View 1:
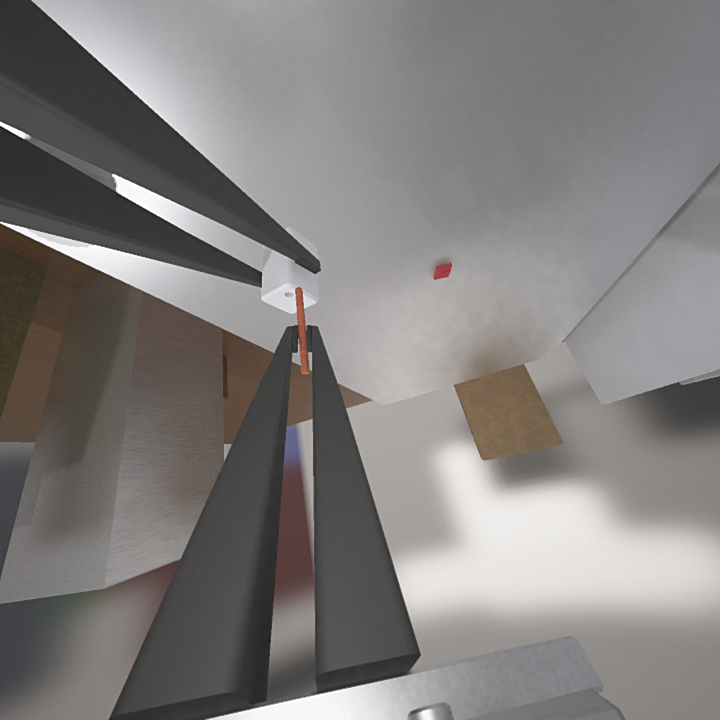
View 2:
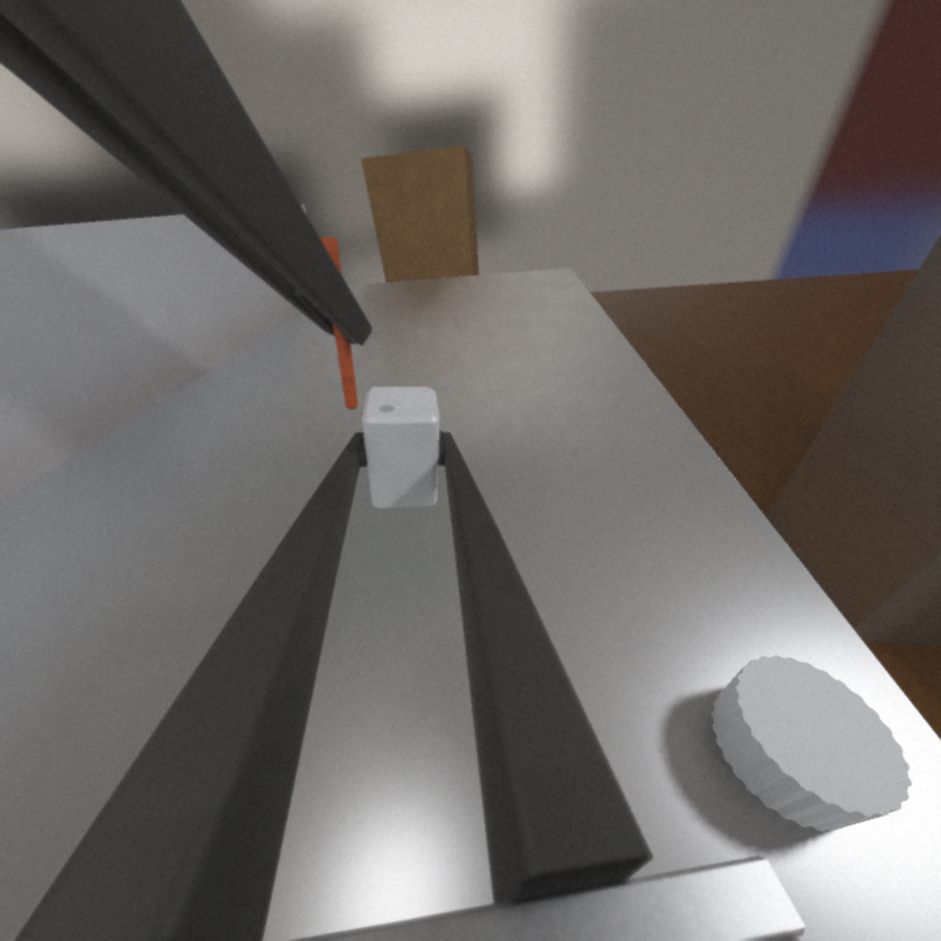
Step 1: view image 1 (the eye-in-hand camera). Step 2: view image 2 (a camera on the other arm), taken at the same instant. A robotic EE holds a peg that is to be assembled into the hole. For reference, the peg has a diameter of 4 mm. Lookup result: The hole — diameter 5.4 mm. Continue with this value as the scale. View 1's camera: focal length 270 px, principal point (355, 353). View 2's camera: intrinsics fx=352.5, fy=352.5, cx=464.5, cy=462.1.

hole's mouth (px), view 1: (289, 294)
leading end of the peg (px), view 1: (298, 287)
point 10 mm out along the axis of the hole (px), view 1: (289, 310)
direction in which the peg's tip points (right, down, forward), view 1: [-0.13, -0.95, 0.27]
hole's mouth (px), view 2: (386, 408)
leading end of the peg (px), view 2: (352, 409)
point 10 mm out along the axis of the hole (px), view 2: (384, 380)
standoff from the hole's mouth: 1 mm
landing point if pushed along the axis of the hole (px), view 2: (352, 412)
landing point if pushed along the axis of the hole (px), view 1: (298, 285)
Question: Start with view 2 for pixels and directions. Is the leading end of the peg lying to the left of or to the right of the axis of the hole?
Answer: left
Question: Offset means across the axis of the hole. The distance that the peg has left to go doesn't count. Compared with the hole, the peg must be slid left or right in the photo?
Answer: Right
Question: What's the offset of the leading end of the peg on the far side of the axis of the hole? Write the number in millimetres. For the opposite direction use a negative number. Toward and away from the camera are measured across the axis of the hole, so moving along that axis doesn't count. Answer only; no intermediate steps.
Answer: -2
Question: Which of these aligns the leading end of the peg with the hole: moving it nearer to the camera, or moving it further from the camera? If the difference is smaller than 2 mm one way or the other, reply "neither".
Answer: neither
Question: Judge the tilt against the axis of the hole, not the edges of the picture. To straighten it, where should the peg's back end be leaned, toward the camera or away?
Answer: It should be leaned toward the camera.
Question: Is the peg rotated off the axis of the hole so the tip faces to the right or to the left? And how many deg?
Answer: 0 degrees
